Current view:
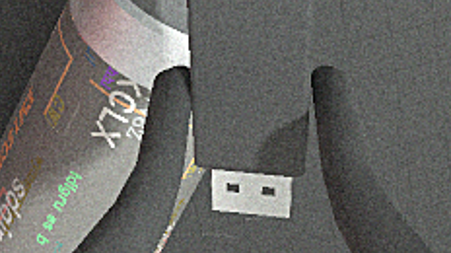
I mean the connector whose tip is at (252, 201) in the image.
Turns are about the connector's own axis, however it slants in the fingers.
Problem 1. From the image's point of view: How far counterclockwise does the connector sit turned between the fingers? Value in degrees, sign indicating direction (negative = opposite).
-6
